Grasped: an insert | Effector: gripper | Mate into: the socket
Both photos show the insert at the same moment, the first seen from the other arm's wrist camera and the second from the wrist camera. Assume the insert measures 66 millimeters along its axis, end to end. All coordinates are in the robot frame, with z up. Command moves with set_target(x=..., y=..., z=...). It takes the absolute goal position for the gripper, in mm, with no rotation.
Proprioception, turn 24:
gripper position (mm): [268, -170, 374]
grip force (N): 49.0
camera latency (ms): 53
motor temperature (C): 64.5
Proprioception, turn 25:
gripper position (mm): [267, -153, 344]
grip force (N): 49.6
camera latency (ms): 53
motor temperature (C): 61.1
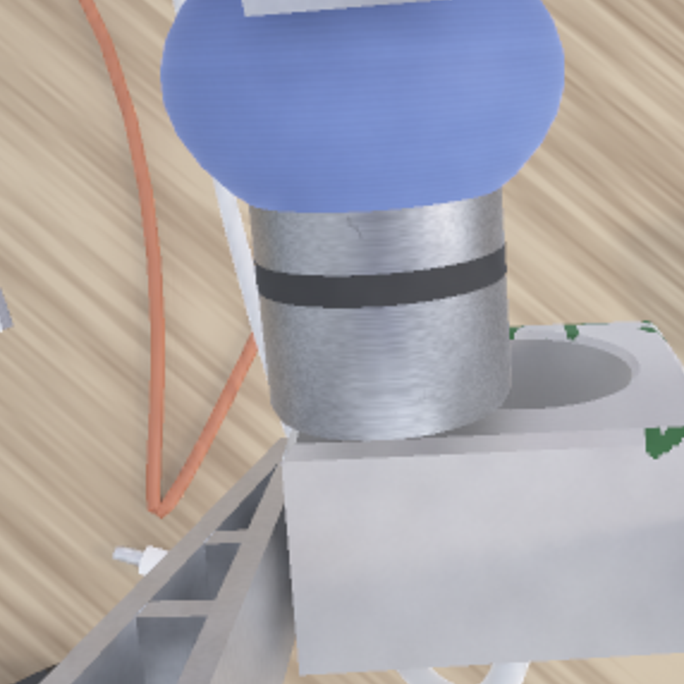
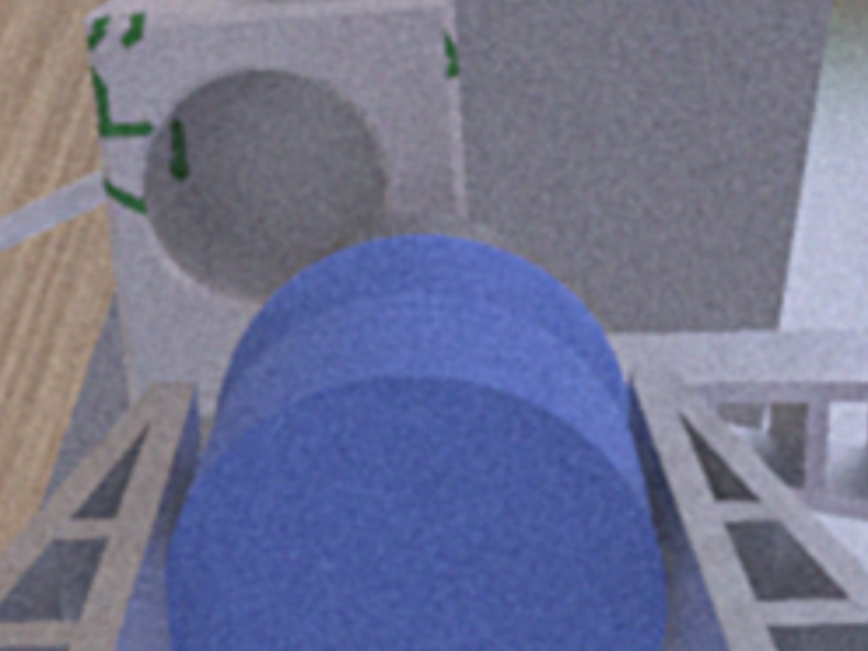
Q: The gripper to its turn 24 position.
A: set_target(x=268, y=-170, z=374)
